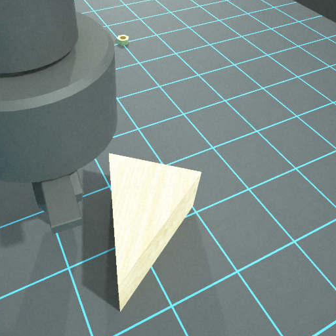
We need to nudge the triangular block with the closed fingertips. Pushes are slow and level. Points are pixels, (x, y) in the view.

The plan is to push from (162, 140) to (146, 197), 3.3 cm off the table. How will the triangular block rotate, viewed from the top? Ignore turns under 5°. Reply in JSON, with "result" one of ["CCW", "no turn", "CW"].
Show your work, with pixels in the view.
In the view, it goes mostly down.
The center of mass is at (143, 213). Projected to the push's height, it's at (143, 203).
The push's line passes through the center of mass.
Pushing down, through the center of mass, slides it with almost no turn.
Answer: {"result": "no turn"}
